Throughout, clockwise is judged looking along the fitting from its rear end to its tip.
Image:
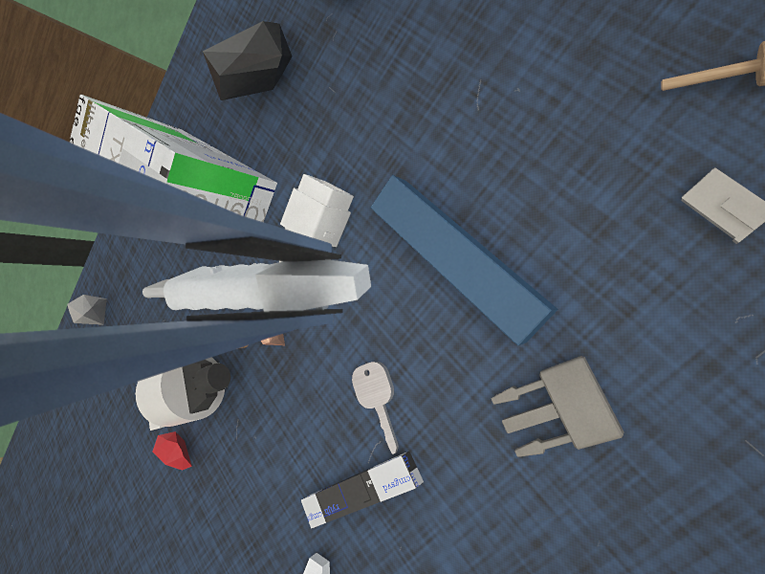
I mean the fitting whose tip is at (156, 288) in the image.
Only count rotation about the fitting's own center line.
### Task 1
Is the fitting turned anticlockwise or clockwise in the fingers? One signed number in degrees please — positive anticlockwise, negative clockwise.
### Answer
20
